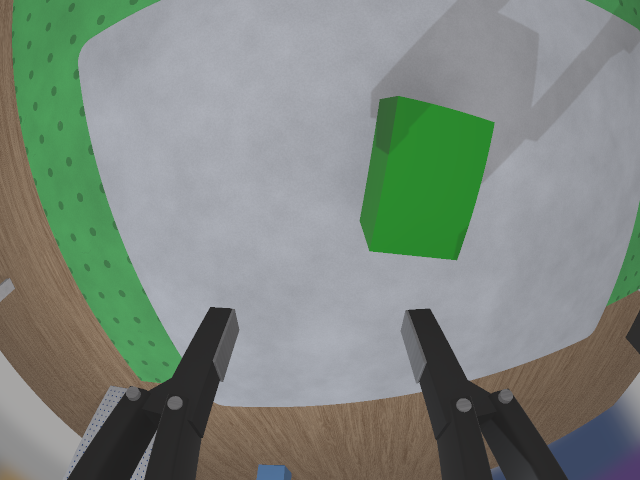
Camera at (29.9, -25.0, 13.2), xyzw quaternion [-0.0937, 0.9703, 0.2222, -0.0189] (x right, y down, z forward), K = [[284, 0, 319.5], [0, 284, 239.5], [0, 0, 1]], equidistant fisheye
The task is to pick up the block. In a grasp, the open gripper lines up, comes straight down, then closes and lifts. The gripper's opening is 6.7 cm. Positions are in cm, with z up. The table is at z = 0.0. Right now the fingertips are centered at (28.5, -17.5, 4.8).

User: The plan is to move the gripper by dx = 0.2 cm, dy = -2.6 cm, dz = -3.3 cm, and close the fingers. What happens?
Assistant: A finger hits the block on the way in.

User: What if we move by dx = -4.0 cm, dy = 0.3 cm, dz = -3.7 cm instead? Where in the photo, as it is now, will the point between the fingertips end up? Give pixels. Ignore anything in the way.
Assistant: (392, 287)

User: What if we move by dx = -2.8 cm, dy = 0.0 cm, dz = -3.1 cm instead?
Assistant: (374, 287)

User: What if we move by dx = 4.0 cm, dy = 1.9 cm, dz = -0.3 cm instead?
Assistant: (223, 331)

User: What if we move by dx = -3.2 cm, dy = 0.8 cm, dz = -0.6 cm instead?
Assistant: (386, 334)

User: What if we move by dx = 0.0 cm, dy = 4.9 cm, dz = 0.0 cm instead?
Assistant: (301, 389)

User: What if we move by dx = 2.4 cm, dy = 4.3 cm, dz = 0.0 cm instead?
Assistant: (255, 376)
